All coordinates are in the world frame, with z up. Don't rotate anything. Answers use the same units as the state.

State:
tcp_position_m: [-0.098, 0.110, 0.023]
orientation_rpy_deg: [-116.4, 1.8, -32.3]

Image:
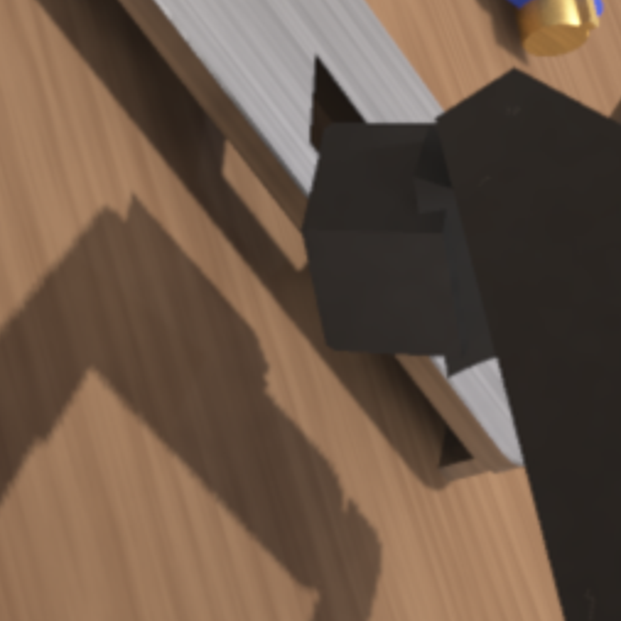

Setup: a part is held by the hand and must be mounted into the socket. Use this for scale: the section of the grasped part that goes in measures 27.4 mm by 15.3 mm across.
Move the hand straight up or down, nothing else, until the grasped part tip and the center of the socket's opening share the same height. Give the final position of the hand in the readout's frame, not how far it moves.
[-0.098, 0.110, 0.016]
